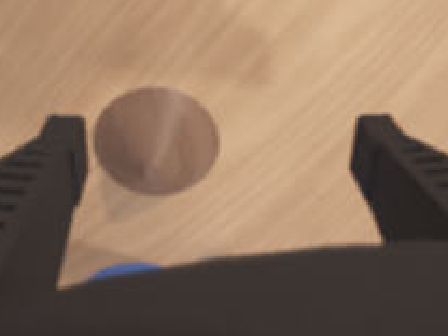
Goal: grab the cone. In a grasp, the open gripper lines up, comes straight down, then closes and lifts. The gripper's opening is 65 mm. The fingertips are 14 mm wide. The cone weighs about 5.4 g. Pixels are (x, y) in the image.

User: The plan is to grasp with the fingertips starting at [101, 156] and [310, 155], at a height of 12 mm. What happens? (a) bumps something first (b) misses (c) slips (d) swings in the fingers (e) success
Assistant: c
